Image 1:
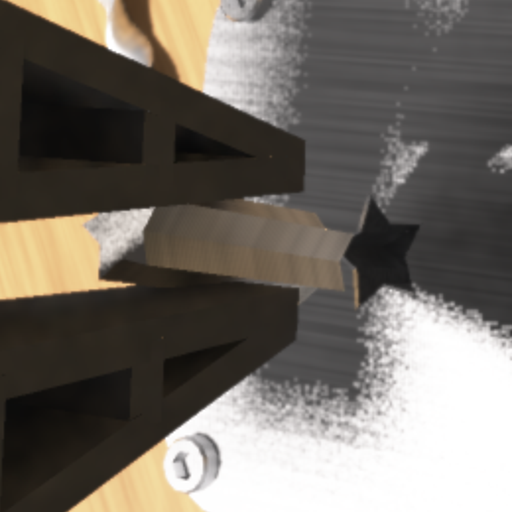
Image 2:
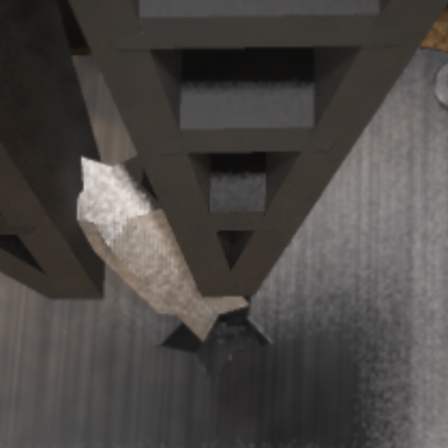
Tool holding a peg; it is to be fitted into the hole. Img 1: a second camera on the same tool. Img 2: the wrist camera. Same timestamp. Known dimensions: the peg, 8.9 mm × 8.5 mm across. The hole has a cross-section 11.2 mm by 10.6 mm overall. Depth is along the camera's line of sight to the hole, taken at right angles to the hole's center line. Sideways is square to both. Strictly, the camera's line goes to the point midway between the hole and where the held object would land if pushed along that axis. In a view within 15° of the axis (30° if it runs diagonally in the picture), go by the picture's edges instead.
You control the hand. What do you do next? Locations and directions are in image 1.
Swing the peg's rear end 7° down in the image, pivoting on its leading end. Then push it straight in.

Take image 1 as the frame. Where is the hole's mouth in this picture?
[377, 253]

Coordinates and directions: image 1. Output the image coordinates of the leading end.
[319, 259]

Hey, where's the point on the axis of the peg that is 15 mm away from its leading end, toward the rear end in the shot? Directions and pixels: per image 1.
[207, 242]

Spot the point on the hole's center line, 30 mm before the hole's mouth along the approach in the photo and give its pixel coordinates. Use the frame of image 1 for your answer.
[162, 258]

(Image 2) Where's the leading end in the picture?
[203, 294]

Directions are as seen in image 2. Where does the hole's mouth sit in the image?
[215, 326]

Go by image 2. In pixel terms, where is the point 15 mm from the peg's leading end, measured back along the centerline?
[152, 239]

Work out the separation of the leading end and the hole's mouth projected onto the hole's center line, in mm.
9

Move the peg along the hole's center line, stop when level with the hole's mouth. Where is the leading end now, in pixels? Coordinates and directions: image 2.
[220, 327]

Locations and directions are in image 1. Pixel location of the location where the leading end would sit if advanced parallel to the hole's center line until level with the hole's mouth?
[375, 257]
